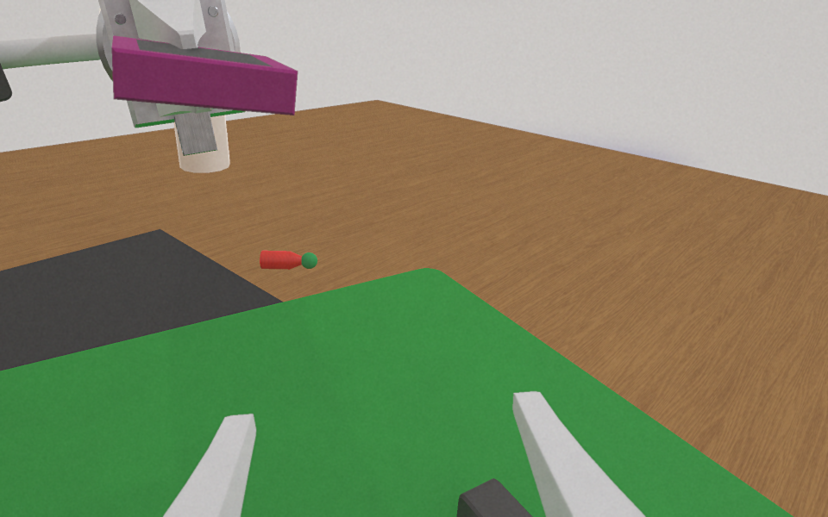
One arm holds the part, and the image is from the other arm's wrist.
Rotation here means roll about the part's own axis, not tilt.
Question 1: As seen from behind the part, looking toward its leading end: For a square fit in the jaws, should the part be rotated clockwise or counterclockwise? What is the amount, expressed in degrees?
13° clockwise

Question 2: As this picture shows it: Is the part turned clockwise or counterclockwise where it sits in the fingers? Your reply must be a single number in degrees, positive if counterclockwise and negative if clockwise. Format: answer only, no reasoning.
-13

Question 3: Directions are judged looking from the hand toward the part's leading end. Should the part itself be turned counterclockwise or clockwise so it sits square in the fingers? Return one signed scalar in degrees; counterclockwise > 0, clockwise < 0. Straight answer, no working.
-13
